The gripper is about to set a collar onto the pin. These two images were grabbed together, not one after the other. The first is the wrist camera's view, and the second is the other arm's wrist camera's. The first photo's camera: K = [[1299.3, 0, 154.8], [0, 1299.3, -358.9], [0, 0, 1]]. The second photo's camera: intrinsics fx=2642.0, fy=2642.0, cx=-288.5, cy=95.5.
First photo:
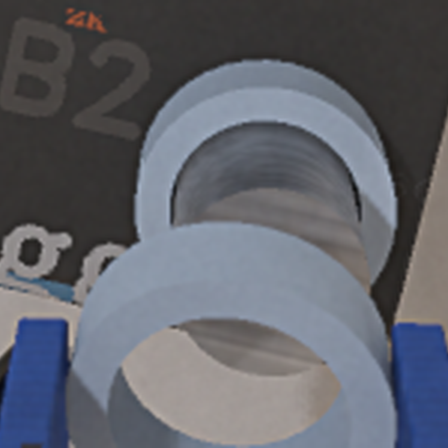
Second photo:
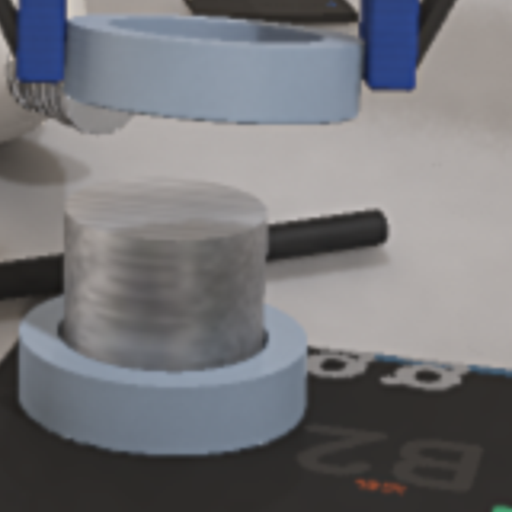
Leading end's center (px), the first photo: [231, 353]
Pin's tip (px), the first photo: [270, 283]
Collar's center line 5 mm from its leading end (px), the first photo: [229, 394]
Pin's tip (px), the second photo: [165, 208]
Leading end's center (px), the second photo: [209, 104]
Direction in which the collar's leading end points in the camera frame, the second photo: [-0.06, 0.99, 0.13]
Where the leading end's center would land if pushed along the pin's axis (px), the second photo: [205, 208]
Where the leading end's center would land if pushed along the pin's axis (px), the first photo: [230, 283]
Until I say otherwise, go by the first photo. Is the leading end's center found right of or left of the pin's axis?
Left
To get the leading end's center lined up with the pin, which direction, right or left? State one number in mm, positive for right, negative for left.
4.2
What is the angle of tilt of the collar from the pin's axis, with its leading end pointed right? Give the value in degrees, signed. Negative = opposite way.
3
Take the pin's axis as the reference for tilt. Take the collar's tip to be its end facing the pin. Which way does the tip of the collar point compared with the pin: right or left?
Right
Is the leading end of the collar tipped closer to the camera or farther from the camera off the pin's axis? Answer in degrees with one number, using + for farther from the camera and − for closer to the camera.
-9
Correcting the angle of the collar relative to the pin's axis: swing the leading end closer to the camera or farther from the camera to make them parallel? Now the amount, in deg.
9 degrees farther
